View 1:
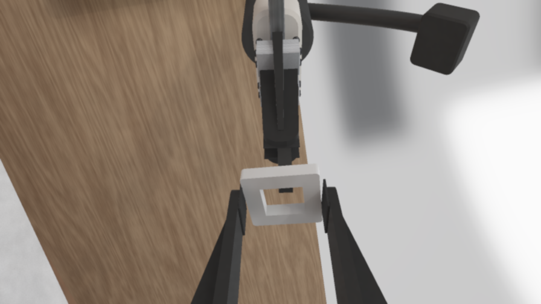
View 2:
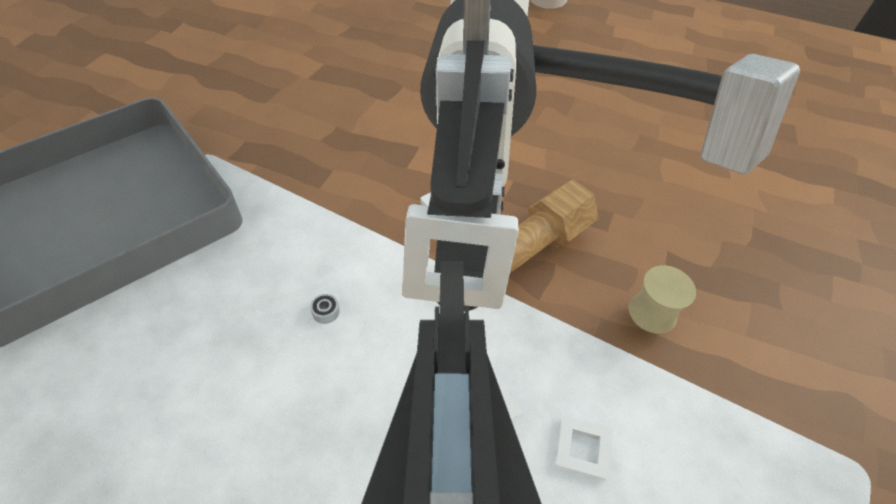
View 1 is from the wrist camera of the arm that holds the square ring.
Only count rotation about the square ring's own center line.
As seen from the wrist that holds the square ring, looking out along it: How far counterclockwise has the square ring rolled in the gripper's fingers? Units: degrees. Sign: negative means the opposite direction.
5
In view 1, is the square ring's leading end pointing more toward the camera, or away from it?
Away
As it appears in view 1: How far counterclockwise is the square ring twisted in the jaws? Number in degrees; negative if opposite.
5
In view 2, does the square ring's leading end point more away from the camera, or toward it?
Toward
